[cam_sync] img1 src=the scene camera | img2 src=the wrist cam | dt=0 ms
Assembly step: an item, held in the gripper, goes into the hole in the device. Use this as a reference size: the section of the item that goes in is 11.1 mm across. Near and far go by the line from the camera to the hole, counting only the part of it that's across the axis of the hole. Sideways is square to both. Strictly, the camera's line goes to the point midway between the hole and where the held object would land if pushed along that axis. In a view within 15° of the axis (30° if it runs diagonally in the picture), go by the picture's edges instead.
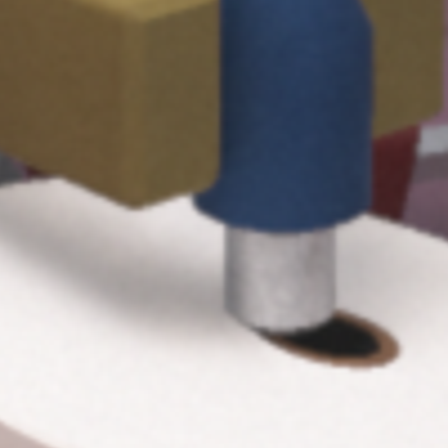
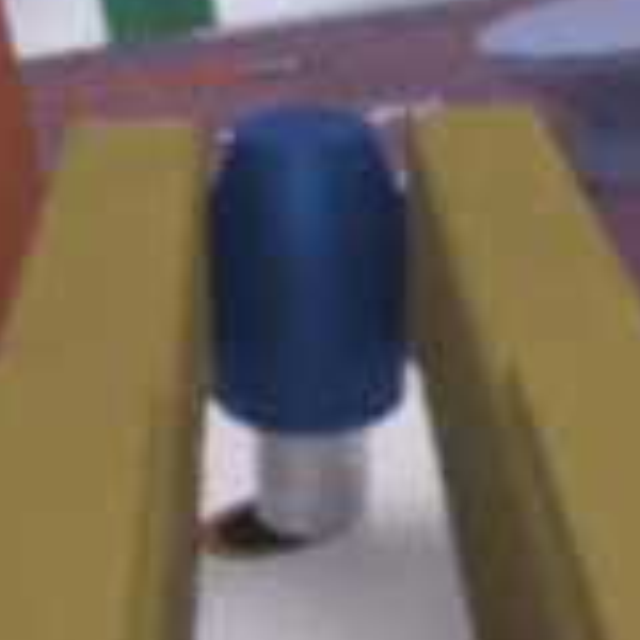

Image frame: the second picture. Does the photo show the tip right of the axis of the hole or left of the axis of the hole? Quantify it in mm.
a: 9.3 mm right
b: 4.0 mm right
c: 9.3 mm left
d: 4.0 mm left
b
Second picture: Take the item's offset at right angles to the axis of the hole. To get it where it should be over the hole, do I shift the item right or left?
left
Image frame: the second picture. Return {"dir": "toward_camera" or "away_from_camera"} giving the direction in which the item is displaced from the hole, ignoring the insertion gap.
{"dir": "toward_camera"}
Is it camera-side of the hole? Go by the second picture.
Yes.
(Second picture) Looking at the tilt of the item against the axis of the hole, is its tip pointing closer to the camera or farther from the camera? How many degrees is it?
farther, 7°
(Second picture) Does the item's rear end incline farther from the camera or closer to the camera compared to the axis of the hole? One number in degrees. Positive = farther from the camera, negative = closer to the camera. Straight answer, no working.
-7
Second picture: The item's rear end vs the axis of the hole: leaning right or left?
right
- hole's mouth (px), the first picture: [325, 335]
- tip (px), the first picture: [279, 321]
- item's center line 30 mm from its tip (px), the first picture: [281, 56]
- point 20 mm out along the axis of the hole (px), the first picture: [367, 163]
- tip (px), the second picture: [313, 519]
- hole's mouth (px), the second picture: [272, 523]
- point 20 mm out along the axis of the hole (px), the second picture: [233, 336]
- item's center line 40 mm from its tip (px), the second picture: [303, 126]
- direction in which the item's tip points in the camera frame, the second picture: [0.04, 0.97, 0.23]
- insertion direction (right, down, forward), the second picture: [0.19, 0.97, 0.11]
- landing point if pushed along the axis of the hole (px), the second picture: [315, 527]
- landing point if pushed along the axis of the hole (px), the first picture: [277, 328]
